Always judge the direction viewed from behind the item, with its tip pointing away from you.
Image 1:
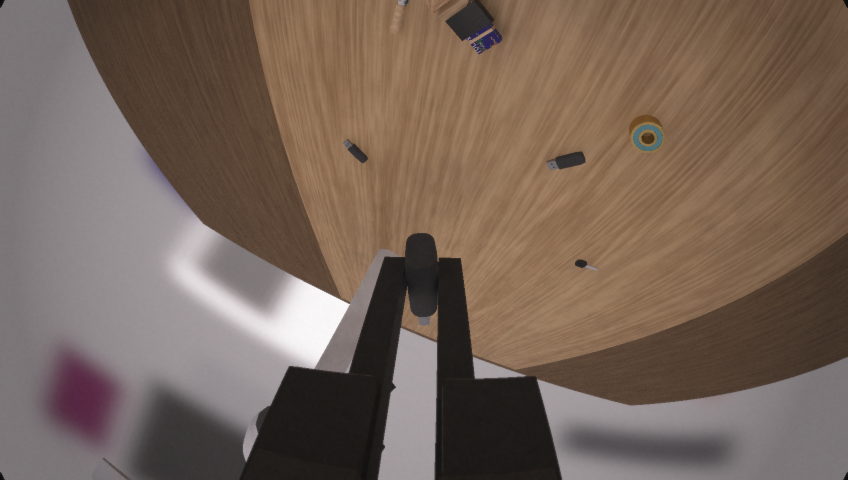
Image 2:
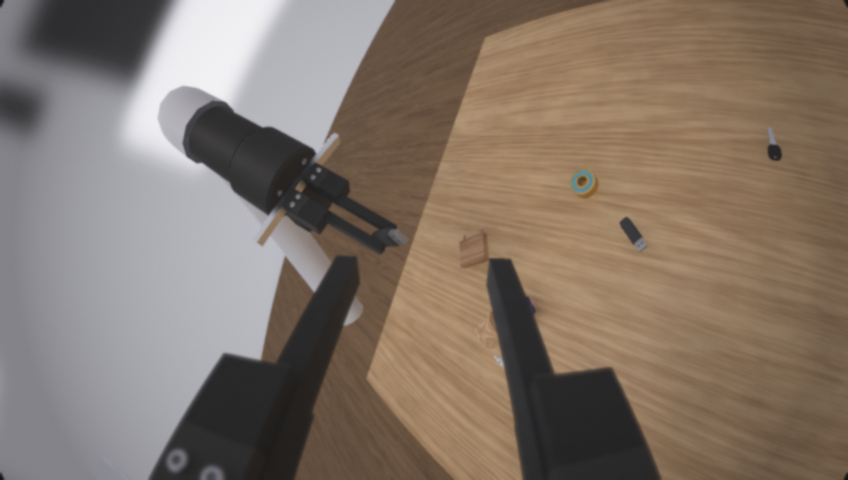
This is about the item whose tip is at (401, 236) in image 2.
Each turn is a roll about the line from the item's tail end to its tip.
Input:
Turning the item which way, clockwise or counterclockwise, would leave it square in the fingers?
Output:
clockwise
